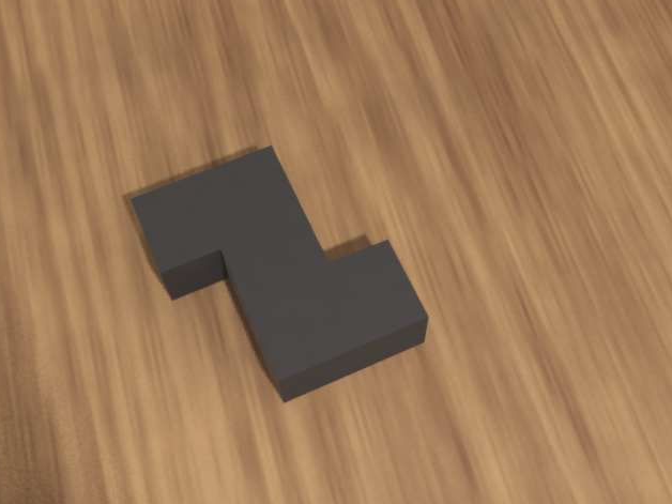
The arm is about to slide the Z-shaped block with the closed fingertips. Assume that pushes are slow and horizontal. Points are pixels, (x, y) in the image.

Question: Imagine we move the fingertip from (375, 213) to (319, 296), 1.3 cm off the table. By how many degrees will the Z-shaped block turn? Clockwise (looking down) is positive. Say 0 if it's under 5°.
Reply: 18
